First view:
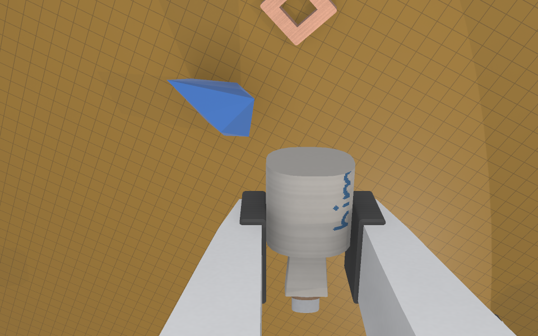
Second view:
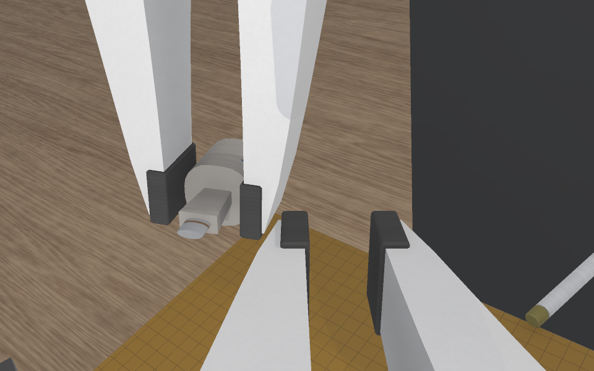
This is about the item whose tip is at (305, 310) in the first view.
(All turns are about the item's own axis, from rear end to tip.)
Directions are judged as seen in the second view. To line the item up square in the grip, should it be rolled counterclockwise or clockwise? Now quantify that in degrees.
clockwise, 1°
